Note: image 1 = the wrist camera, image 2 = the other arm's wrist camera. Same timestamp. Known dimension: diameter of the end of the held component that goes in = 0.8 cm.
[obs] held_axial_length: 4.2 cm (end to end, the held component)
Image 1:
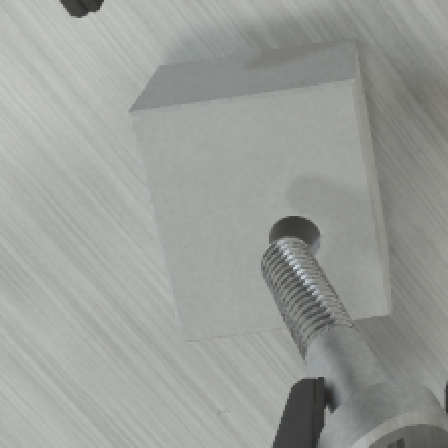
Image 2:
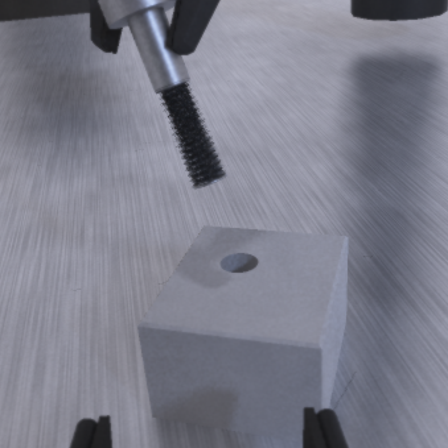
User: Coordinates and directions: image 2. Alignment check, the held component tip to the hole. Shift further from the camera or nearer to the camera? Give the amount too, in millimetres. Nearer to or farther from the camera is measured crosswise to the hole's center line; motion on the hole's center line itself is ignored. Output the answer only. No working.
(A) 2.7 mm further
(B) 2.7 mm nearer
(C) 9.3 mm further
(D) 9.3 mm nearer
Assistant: C
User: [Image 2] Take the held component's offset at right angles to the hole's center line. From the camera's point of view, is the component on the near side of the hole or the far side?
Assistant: The near side.
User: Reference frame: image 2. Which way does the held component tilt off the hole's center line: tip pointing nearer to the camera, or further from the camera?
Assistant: Nearer
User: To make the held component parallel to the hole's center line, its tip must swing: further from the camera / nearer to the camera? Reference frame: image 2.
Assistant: Further
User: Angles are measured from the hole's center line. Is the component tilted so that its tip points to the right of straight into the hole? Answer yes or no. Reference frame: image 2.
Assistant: yes
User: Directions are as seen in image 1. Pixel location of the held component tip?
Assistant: (284, 259)
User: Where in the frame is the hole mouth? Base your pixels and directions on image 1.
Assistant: (294, 239)
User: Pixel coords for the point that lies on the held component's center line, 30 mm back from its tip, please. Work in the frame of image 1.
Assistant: (360, 399)
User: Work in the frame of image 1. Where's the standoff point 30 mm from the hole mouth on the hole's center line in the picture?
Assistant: (281, 339)
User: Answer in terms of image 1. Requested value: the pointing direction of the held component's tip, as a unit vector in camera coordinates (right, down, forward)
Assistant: [-0.37, -0.36, 0.86]
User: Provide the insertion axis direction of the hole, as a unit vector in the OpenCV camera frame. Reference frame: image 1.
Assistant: [-0.01, -0.28, 0.96]
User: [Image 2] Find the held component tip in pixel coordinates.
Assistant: (210, 182)
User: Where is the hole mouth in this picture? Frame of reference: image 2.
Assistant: (239, 262)
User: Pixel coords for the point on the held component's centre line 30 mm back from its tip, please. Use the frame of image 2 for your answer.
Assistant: (156, 43)
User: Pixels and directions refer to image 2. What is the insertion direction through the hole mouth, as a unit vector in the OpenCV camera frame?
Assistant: [0.07, 0.89, 0.46]
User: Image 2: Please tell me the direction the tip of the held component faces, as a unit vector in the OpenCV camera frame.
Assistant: [0.35, 0.91, 0.19]
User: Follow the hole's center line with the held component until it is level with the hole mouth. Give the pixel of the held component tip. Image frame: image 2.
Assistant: (219, 285)
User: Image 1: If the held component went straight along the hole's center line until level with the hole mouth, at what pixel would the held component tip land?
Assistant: (295, 184)
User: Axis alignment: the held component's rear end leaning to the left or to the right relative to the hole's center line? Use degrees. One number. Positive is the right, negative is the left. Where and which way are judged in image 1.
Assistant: 22
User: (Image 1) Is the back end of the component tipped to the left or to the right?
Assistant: right
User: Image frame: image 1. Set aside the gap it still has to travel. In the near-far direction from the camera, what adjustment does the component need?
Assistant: Move it farther from the camera.
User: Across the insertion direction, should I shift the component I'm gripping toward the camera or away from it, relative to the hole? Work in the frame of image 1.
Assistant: I should shift it away from the camera.
